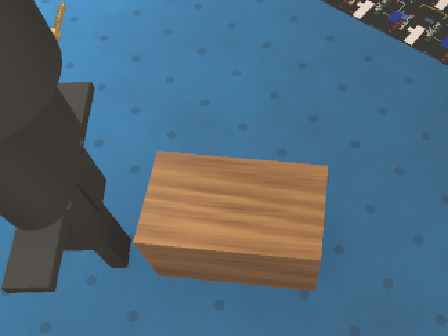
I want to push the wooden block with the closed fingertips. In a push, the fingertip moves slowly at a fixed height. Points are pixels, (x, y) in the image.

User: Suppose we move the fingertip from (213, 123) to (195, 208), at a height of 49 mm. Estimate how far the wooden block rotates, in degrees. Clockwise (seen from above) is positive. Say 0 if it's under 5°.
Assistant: -33
